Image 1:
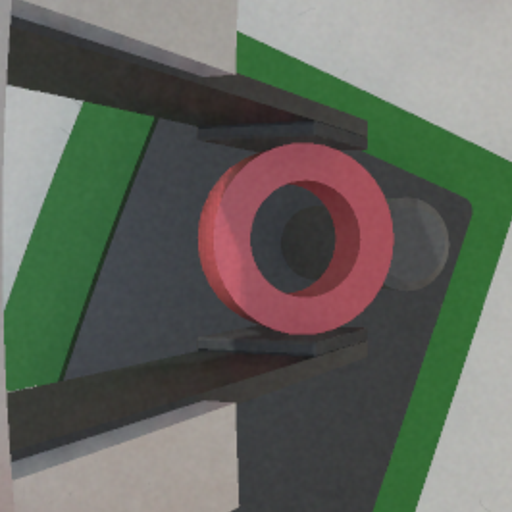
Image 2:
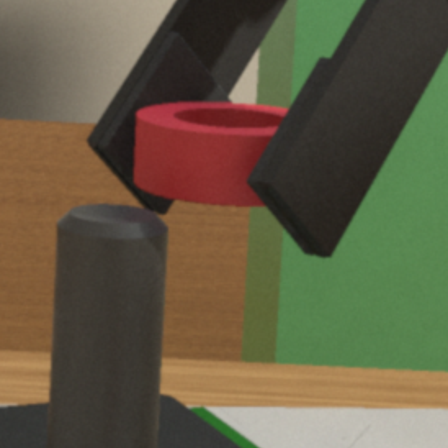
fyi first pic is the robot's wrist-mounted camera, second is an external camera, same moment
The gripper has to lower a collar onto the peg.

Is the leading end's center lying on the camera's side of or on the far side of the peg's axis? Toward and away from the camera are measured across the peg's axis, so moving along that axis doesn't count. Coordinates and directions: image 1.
camera's side
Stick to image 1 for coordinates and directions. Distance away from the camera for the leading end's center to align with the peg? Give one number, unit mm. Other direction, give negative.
+26.7
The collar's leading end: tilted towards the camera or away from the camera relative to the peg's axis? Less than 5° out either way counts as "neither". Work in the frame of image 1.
neither
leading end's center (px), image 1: [284, 238]
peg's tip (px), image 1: [411, 244]
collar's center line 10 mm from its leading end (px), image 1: [302, 238]
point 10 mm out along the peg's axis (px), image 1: [434, 244]
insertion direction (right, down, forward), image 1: [-0.47, 0.00, 0.88]
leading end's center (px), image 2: [227, 186]
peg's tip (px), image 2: [113, 213]
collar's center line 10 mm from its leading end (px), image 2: [230, 129]
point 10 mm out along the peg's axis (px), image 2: [116, 154]
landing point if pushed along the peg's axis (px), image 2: [227, 197]
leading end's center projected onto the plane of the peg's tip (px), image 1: [281, 238]
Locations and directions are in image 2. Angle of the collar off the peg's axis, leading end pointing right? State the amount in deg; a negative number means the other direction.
+1
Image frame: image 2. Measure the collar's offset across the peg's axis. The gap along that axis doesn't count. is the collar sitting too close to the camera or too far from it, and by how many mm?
too far from the camera, 18.6 mm
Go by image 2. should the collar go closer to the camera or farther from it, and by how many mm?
closer to the camera, 18.6 mm
